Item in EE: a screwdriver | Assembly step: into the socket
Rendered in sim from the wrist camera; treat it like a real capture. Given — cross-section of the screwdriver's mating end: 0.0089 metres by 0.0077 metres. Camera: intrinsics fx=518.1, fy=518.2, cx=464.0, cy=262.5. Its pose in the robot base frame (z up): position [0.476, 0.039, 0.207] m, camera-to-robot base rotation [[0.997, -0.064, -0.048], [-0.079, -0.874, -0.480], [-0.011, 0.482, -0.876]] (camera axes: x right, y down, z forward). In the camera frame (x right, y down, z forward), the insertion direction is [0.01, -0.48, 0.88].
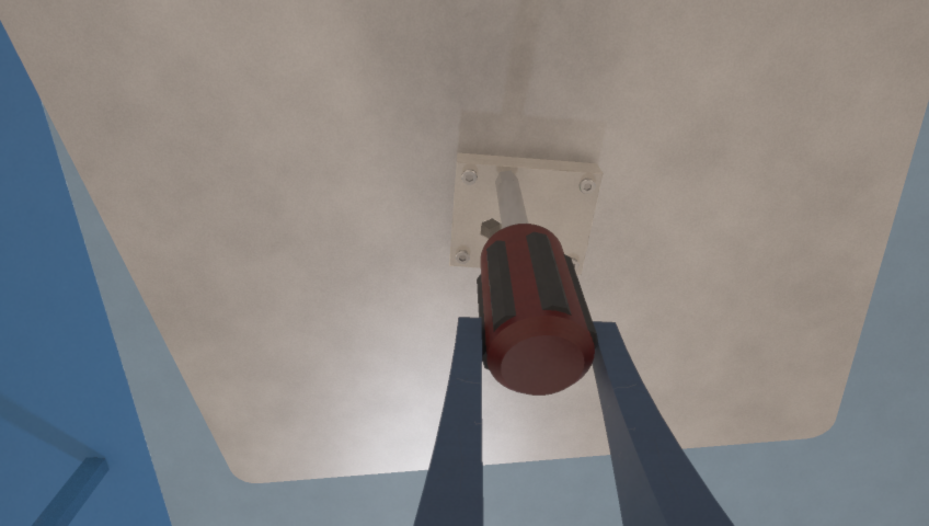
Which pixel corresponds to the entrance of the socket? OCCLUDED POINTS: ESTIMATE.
(491, 229)
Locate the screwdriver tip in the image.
(506, 179)
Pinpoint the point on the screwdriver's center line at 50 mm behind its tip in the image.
(519, 247)
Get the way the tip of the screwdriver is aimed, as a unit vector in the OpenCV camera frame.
[-0.01, -0.55, 0.83]
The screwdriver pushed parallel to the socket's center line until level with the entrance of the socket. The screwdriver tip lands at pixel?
(506, 177)
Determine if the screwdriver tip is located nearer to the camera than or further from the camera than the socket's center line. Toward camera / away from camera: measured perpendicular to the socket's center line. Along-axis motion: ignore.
nearer
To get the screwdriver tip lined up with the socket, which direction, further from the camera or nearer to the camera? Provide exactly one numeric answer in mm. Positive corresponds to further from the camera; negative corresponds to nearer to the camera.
21
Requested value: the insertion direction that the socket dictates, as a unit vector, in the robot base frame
[0.00, 0.00, -1.00]
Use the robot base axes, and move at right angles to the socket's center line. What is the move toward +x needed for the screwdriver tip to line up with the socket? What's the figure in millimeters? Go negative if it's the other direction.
-7
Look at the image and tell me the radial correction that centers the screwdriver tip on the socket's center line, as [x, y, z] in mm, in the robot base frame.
[-7.0, -21.9, 0.0]
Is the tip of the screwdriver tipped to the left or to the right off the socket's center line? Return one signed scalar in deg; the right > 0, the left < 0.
-0.7
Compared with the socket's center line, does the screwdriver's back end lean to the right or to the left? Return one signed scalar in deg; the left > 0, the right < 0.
-0.7
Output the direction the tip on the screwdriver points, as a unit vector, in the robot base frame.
[-0.02, 0.08, -1.00]
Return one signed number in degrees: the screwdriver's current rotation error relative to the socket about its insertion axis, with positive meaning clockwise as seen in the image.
17.8
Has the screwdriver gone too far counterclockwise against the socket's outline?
No
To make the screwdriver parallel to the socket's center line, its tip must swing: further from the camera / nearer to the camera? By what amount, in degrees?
further, 4.7 degrees
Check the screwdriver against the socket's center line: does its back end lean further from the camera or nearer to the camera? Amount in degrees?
further, 4.7 degrees
